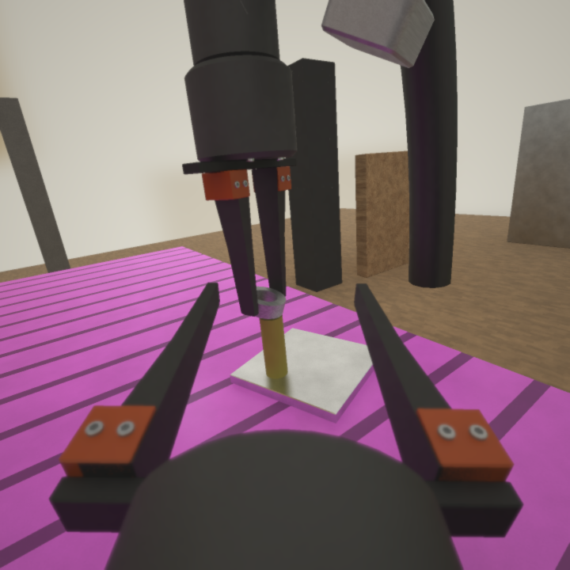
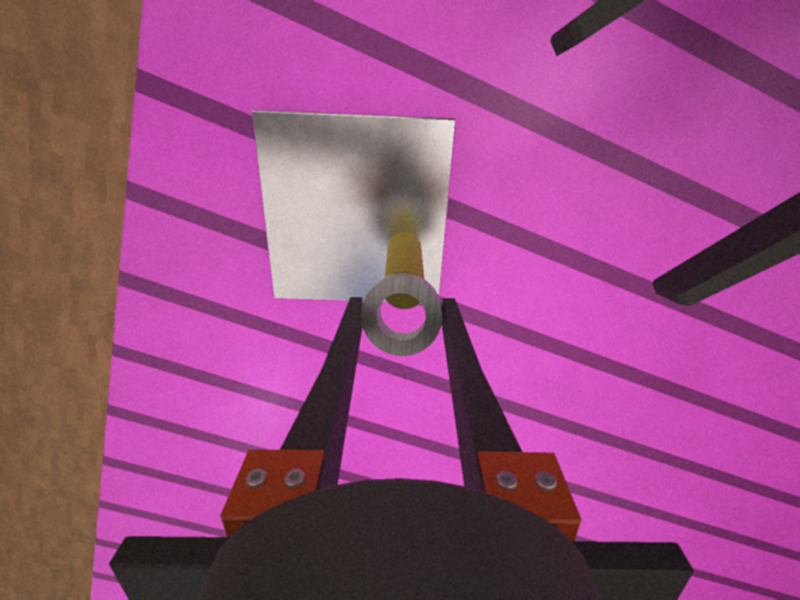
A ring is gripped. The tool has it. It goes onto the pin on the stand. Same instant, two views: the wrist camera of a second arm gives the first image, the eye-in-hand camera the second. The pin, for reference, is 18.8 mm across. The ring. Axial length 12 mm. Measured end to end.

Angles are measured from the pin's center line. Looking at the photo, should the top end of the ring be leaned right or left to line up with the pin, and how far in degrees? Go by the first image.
Left, 17°

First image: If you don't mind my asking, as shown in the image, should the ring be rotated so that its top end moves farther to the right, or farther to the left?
Its top end should move 17° farther to the left.

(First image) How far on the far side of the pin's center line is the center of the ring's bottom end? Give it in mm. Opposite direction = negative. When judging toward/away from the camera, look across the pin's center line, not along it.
4.8

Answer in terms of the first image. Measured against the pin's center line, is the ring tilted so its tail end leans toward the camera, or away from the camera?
Toward

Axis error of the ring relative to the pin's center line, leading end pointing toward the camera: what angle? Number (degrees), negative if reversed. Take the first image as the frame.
-6

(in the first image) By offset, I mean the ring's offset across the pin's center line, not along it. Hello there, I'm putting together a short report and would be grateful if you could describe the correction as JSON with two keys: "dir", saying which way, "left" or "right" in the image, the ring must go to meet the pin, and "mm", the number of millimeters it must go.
{"dir": "right", "mm": 5.6}

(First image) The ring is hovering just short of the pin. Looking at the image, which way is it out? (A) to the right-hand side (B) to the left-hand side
B
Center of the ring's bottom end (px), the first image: [262, 308]
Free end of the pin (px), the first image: [270, 315]
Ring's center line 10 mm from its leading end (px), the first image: [265, 297]
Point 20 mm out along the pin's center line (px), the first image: [268, 292]
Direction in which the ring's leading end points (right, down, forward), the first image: [-0.21, 0.90, 0.39]
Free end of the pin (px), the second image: [404, 290]
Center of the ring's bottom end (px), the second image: [403, 311]
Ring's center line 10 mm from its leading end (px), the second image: [401, 316]
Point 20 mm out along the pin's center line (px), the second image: [404, 313]
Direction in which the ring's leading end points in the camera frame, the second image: [0.10, -0.19, 0.98]
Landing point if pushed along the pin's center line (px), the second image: [403, 305]
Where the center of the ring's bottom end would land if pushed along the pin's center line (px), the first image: [263, 314]

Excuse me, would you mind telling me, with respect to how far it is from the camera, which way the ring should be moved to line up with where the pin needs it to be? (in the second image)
Nearer the camera

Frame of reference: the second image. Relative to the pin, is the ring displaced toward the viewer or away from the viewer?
Away from the viewer
